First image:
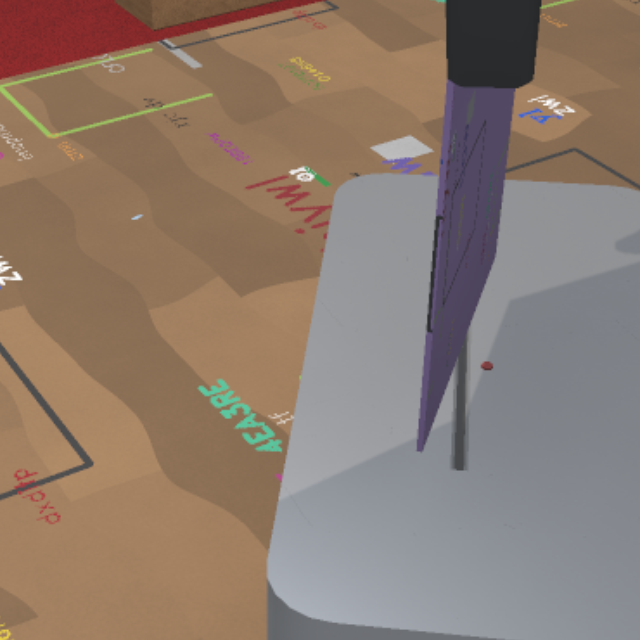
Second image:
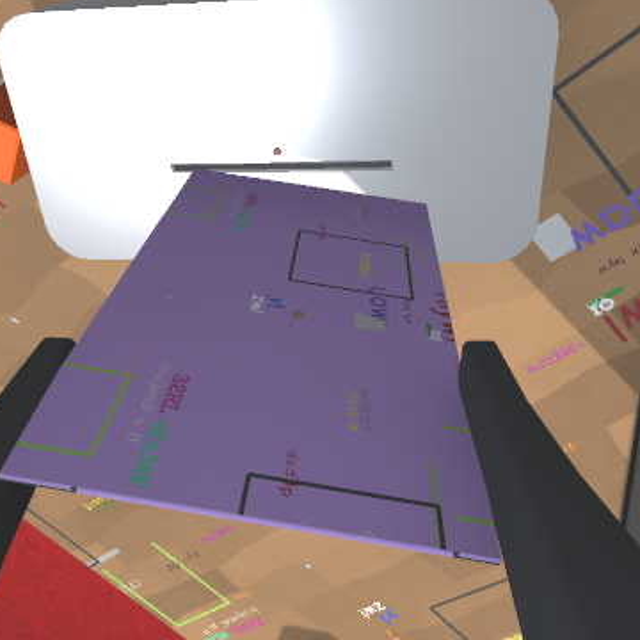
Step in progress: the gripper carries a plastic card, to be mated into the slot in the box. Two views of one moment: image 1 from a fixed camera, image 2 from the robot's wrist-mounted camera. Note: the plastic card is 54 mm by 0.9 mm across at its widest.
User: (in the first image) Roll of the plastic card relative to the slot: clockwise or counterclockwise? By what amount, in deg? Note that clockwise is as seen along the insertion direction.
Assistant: Clockwise, 11°
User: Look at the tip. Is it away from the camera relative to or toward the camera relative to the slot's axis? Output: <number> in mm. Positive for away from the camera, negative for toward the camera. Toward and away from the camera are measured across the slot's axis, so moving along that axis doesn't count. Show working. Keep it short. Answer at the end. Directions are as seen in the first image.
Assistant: The first image: tip at (459, 346), slot at (462, 365)
The second image: tip at (309, 187), slot at (278, 167)
Let g be the gap along the axis, d the offset away from the first image's camera, and s the offset to the right in the first image
s ≈ -0.8 mm
In the first image it looks 2.9 mm out along the axis: 0.81 g + 0.58 d = 2.9
In the second image it looks 8.4 mm across the axis (right is positive): -0.91 d - 0.42 s = 8.4
Solving: g = 9.9 mm, d = -8.9 mm
So: -8.9
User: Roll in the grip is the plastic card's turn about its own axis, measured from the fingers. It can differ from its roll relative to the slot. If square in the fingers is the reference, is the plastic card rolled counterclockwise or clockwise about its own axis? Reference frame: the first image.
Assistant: Clockwise
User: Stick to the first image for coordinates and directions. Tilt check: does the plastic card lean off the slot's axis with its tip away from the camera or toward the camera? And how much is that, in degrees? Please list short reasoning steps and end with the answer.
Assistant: Tip at (459, 346)
30 mm back along its center line: (475, 184)
If it were straight, that would be at (476, 180)
The difference has a component of 3.7 px toward the camera
At about 3.27 px/mm, that's 3.7 / 3.27 = 1.1 mm
Its tail end leans asin(1.1 / 30) = 2° that way, so its tip points away from the camera
So: Away, 2°
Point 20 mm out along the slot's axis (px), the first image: (473, 264)
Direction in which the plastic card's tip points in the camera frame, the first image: [0.03, 0.76, 0.64]
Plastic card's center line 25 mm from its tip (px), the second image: (299, 239)
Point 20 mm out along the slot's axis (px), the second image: (263, 201)
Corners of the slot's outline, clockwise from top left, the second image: (175, 165), (387, 162), (387, 168), (176, 171)
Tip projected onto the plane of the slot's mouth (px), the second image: (314, 171)
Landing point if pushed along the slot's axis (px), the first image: (454, 395)
